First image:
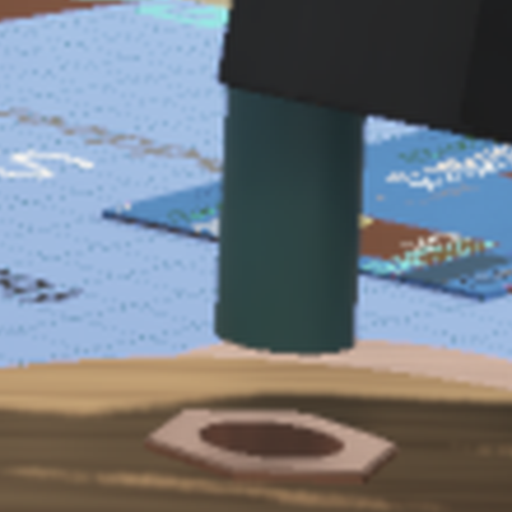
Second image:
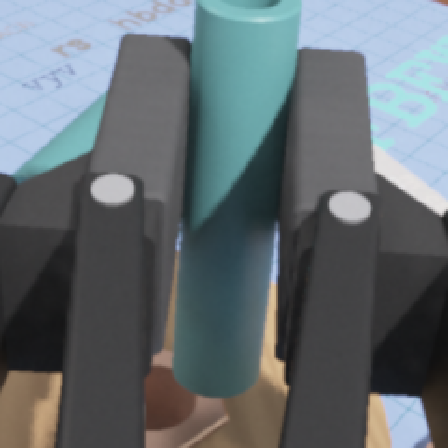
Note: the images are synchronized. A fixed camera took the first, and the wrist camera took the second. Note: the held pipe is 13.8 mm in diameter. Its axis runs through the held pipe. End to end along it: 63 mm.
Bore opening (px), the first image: x=271, y=439
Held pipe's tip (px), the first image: x=284, y=337
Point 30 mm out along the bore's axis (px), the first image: x=286, y=136
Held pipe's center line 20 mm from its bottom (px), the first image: x=294, y=138
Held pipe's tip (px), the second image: x=216, y=365
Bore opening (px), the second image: x=152, y=396
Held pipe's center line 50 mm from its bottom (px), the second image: x=241, y=81
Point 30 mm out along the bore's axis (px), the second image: x=161, y=242
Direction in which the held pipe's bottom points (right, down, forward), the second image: [-0.10, 0.89, 0.44]
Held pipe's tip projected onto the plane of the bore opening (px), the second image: x=213, y=403
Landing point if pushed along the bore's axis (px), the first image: x=280, y=416

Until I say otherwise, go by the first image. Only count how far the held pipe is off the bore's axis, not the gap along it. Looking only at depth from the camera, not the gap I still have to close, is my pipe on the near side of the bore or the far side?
It's on the far side.
